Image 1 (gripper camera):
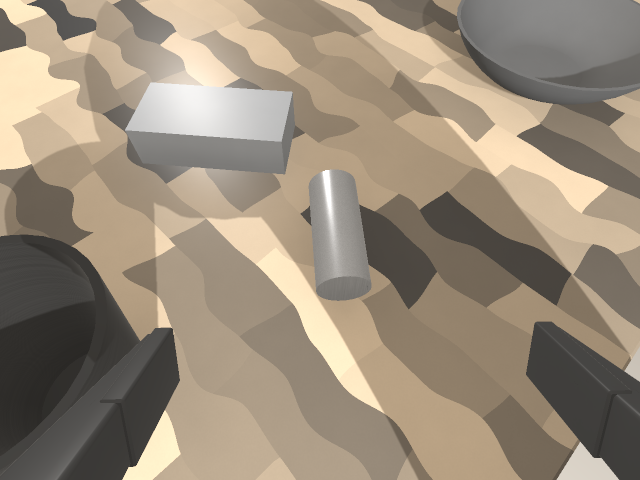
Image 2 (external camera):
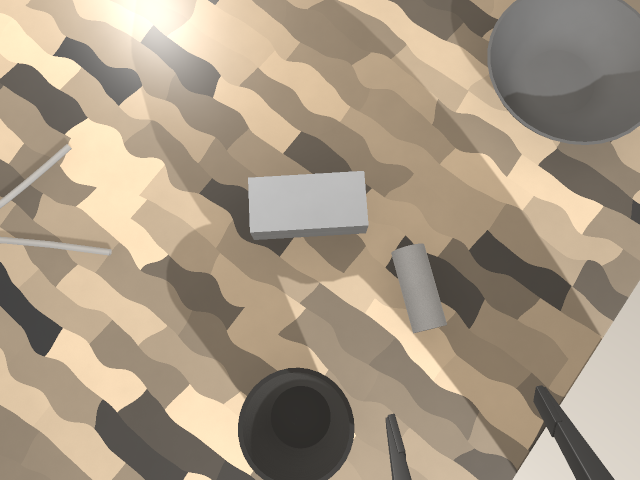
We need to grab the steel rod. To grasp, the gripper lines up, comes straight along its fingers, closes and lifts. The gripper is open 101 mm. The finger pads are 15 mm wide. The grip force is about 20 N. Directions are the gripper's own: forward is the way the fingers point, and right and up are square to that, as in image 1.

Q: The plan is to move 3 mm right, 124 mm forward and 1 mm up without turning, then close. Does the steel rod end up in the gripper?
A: Yes
